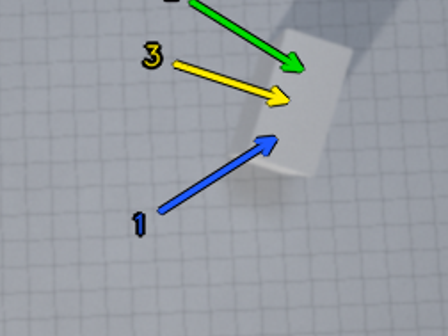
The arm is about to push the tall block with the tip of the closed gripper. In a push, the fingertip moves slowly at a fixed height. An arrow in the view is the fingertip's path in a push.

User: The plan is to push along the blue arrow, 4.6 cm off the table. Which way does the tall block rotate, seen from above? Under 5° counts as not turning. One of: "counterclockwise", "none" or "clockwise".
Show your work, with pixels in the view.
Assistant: The push goes from (161, 210) to (273, 139).
In the view, it goes mostly right.
The center of mass is at (283, 107). Projected to the push's height, it's at (288, 105).
The push's line passes below the center of mass.
Pushing right, below the center of mass, turns it counterclockwise.
Answer: counterclockwise
